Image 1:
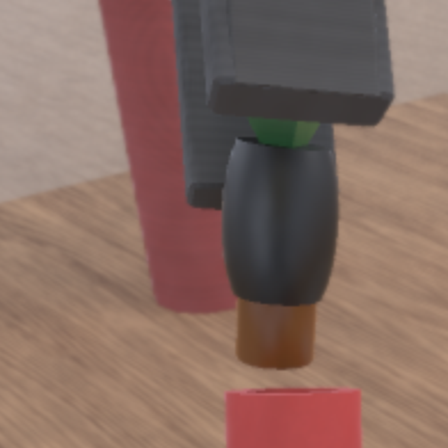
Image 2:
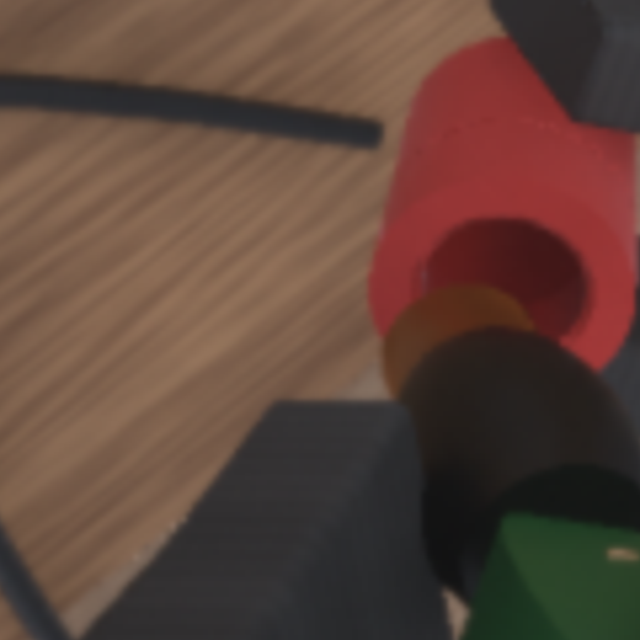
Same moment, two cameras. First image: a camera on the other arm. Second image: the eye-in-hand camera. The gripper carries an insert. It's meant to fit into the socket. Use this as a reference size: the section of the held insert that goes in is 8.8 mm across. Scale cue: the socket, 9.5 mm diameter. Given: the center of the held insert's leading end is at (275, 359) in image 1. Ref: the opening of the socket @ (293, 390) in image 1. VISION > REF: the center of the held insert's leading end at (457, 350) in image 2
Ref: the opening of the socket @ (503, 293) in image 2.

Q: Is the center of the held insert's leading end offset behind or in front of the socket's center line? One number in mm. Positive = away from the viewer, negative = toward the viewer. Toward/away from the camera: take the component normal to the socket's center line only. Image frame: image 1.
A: 2.3

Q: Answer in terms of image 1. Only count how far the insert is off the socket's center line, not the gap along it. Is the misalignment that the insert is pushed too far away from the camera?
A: Yes

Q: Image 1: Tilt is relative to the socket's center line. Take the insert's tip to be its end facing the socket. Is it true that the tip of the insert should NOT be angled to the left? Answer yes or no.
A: yes

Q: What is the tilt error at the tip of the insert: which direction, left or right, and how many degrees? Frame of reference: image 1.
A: Left, 3.7°

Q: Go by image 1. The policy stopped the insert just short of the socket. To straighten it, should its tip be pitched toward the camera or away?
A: Its tip should be pitched toward the camera.

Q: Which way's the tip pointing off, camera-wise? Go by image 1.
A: Away from the camera.
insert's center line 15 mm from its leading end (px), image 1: (280, 232)
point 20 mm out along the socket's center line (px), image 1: (289, 217)
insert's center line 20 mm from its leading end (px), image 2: (540, 508)
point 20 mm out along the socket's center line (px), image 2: (482, 465)
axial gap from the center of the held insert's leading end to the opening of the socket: 3.6 mm
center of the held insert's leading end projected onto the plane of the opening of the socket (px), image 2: (462, 322)
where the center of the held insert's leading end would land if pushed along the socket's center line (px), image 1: (275, 389)
